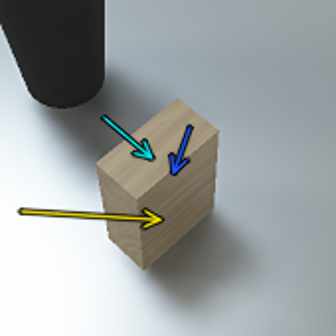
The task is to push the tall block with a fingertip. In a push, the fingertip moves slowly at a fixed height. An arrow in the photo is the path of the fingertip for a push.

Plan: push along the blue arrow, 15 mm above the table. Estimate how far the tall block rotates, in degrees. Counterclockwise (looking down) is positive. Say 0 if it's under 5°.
0

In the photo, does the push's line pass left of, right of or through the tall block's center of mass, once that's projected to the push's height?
Through it

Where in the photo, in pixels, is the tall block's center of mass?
(160, 188)

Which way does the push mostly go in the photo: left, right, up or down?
down

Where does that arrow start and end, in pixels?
From (190, 127) to (173, 172)
